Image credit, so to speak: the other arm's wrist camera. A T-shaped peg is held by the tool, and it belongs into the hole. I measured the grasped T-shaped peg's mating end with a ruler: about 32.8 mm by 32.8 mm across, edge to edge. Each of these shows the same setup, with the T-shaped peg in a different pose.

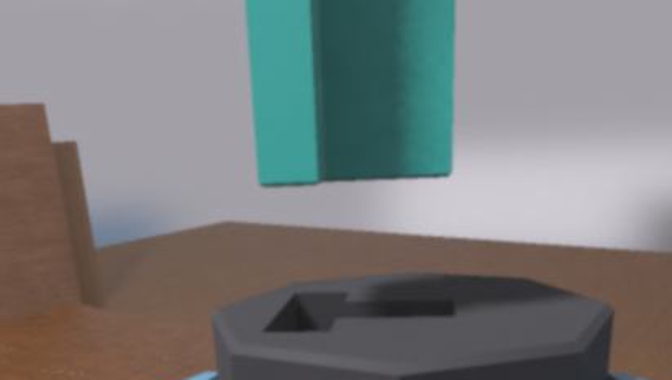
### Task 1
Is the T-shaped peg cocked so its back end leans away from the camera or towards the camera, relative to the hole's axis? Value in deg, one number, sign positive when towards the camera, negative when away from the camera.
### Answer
0
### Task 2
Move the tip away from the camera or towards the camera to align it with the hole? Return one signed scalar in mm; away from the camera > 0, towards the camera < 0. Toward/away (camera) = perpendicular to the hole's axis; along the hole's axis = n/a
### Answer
0.0
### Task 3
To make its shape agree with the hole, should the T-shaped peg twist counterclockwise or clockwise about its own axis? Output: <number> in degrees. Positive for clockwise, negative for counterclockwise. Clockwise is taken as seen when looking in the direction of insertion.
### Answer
0
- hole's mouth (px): [365, 309]

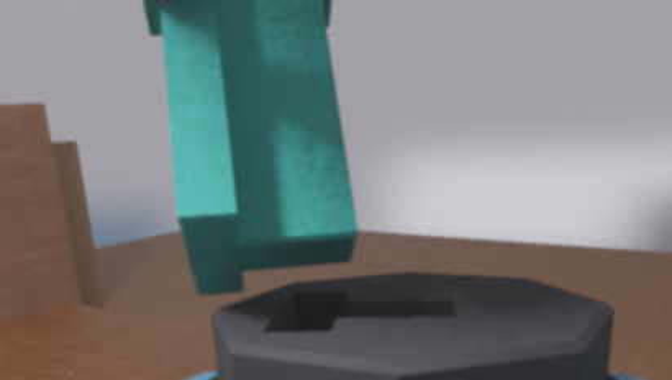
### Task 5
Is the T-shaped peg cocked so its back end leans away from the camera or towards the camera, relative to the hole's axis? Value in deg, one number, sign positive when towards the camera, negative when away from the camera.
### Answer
-35
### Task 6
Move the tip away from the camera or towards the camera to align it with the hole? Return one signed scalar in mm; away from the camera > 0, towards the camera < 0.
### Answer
-0.9
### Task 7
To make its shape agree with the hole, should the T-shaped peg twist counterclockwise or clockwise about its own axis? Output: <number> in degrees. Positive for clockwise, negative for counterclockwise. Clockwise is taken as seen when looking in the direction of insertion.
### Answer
+15
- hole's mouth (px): [365, 309]

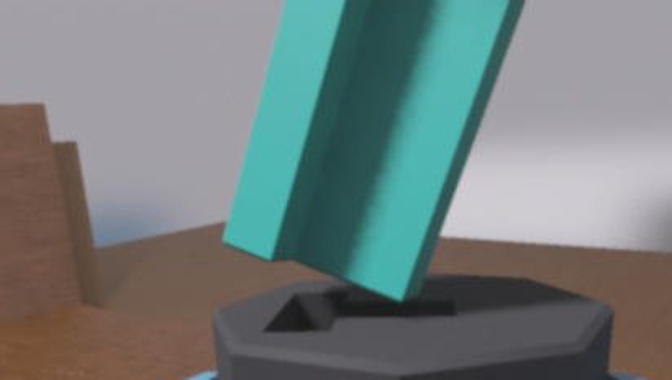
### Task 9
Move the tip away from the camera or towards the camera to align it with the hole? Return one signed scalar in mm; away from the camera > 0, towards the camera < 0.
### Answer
-0.5
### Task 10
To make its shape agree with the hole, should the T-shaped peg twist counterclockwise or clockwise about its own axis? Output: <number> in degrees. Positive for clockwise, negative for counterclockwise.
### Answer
-16
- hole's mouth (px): [365, 309]

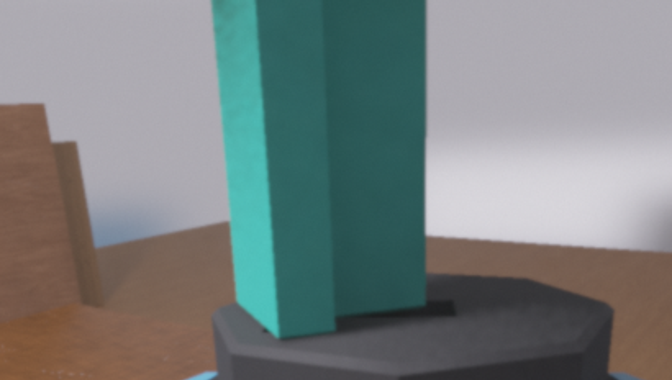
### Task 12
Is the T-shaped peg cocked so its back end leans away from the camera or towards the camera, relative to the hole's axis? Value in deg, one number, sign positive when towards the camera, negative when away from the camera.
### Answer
0
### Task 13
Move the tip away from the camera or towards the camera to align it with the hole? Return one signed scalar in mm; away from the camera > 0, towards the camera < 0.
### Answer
+2.1
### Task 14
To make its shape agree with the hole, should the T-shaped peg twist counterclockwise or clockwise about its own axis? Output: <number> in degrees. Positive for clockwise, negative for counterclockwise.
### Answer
+27
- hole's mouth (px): [365, 309]

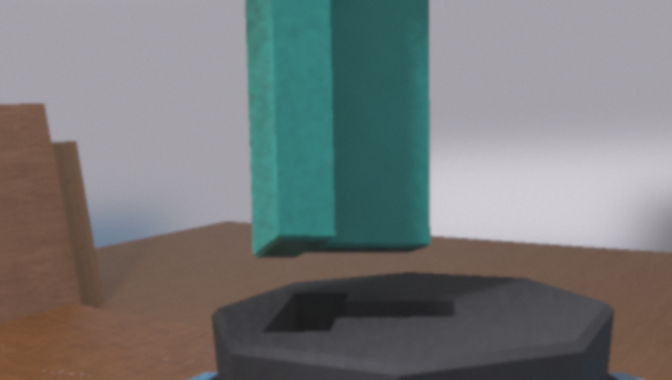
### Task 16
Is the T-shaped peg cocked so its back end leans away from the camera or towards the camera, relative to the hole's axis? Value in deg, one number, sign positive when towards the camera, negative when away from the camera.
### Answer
-14
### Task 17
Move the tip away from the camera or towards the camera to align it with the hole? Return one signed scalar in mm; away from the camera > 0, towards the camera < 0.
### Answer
-6.5
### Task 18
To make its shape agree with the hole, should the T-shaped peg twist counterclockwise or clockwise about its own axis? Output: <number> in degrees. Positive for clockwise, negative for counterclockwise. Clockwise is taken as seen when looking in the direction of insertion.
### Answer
+22
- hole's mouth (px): [365, 309]

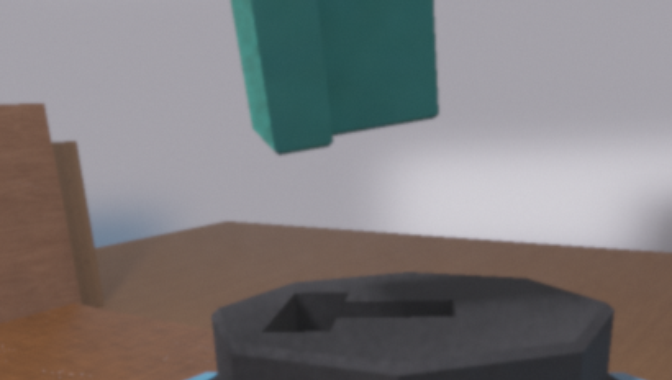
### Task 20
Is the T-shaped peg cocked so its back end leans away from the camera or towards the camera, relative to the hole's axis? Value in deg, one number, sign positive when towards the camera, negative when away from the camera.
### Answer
+10
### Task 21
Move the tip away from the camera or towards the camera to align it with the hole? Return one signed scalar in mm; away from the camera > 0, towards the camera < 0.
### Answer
-5.6
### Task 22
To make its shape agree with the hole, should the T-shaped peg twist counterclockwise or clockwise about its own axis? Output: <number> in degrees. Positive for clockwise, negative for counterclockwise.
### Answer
+19
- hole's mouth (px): [365, 309]

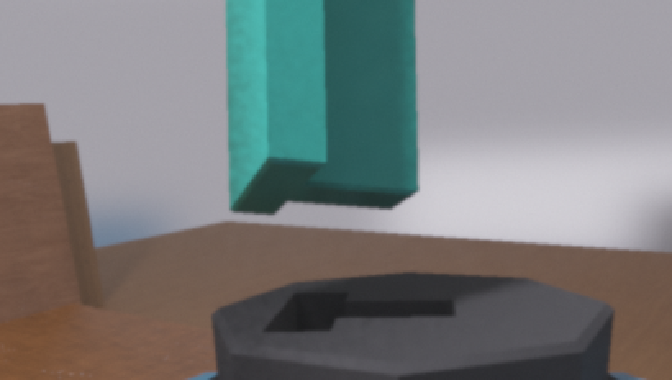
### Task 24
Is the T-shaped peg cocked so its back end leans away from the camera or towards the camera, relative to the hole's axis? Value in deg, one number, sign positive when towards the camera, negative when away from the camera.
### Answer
-20
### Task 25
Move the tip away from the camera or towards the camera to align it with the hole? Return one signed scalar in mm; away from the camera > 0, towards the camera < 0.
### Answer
-3.4
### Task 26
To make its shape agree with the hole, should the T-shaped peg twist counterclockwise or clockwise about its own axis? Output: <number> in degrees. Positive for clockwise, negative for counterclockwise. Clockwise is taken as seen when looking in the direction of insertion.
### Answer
+27
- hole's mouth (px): [365, 309]
